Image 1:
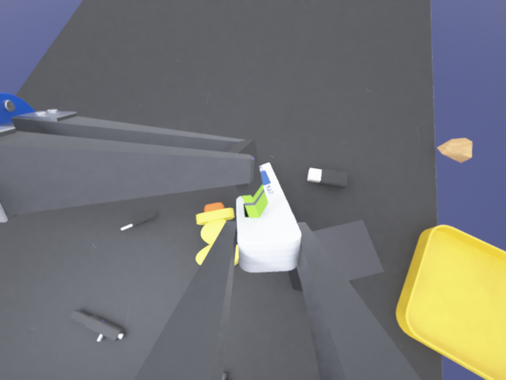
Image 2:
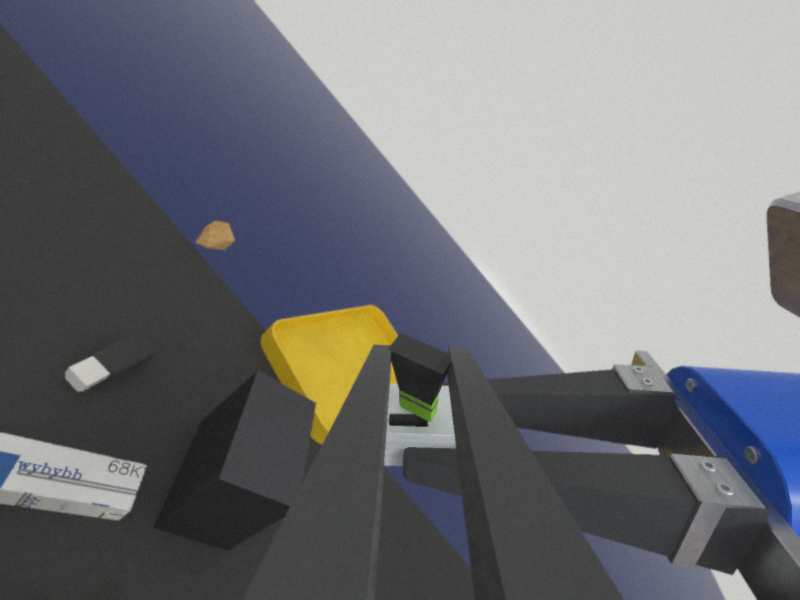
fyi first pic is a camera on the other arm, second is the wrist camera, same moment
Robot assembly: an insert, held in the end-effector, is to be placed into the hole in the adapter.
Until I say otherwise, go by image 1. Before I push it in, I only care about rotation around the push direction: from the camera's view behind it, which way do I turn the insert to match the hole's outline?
Counterclockwise
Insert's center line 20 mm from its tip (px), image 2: (419, 377)
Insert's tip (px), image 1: (259, 210)
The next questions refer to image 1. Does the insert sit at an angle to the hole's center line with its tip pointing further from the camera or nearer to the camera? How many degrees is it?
0°
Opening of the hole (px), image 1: (250, 210)
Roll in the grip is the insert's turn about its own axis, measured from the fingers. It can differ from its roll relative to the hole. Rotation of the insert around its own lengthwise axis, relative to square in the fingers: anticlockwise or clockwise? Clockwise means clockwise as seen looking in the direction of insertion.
Clockwise
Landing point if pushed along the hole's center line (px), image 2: (417, 412)
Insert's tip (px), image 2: (418, 408)
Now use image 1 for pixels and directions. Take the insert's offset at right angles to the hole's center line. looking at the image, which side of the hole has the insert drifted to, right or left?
right
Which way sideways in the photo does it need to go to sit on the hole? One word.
left
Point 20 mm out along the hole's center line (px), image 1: (250, 173)
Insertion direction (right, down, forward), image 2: [-0.02, 0.90, 0.43]
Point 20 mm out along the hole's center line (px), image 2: (410, 375)
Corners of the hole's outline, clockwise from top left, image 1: (243, 203), (254, 203), (257, 217), (245, 217)
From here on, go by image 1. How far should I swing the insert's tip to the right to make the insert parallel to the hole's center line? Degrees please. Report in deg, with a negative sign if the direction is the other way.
-18
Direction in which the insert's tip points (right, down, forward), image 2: [0.01, 0.73, 0.68]
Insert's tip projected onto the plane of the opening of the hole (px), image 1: (259, 213)
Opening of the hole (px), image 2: (408, 420)
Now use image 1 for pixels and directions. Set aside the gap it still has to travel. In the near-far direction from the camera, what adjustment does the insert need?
Move it farther from the camera.
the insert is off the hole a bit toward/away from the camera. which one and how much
toward, 3 mm
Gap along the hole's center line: 2 mm
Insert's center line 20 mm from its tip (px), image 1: (247, 174)
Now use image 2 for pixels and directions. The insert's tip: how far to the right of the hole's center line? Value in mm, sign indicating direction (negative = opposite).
3
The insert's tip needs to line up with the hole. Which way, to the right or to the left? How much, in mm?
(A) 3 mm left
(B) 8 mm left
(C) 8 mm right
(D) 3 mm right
A
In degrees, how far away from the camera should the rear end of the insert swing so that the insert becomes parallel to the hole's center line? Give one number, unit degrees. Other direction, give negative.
18
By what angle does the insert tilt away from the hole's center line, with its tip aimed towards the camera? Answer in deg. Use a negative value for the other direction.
-18
